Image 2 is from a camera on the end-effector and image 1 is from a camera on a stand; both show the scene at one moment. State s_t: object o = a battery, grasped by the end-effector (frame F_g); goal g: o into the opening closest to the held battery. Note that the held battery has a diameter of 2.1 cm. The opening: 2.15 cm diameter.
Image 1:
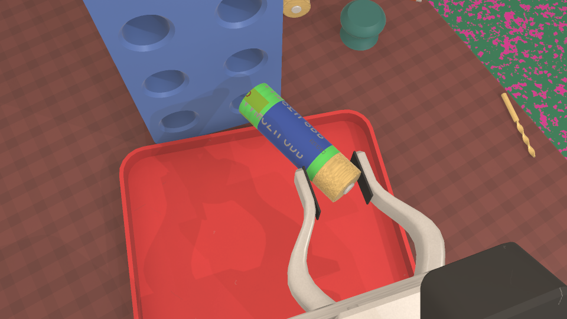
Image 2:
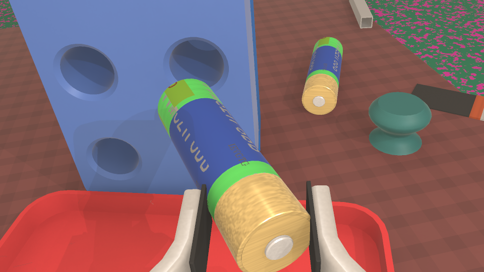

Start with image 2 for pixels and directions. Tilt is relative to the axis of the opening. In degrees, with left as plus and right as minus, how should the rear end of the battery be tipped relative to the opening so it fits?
+25°
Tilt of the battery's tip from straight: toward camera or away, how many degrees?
Away, 9°
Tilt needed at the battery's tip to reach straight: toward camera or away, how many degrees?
Toward, 9°
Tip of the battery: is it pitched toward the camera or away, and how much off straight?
Away, 9°
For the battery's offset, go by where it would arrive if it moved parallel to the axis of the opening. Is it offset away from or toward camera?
Away
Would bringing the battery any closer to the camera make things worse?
No
